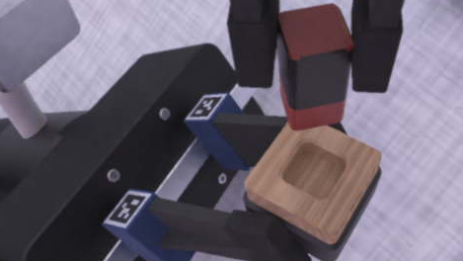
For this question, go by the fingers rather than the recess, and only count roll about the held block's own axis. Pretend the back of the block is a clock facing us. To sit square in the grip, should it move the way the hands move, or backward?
It should move the way the hands move, 17°.
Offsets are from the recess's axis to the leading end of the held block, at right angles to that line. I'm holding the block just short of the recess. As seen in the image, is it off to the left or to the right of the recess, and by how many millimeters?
To the left, 1.9 mm
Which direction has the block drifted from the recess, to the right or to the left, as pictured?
It has drifted to the left.
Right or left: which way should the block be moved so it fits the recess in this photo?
right
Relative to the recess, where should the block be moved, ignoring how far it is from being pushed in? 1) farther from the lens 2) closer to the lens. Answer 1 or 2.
2
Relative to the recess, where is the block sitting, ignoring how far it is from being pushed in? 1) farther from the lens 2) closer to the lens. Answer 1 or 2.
1
